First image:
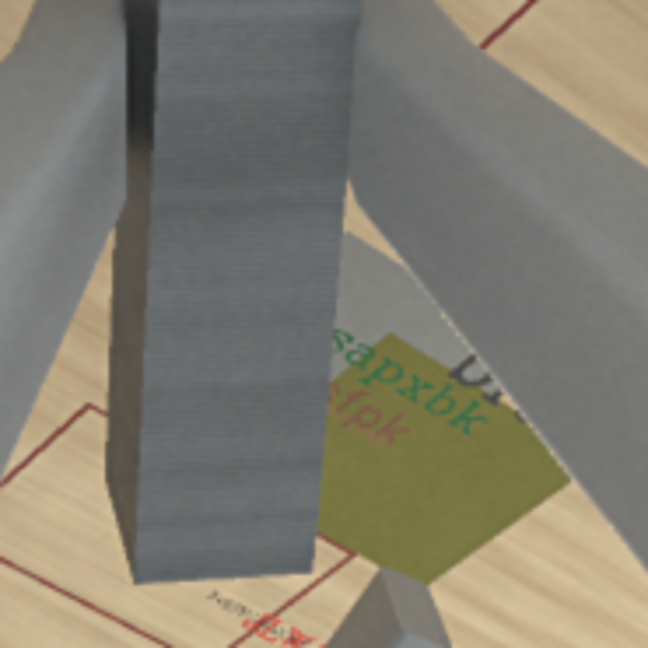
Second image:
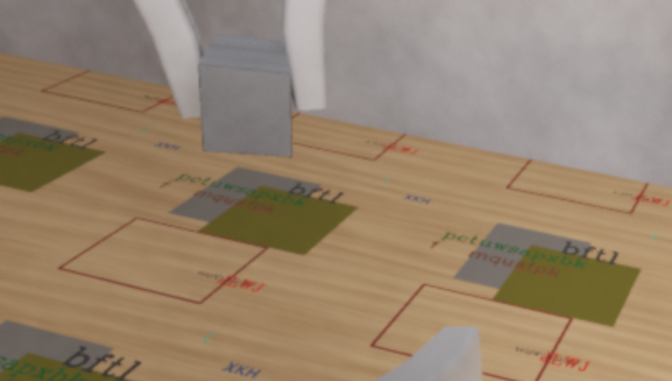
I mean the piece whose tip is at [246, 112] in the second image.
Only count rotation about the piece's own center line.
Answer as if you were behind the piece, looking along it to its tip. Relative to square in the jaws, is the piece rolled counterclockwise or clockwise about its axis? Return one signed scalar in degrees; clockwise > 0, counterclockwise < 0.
-9

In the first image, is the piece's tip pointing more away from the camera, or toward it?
away
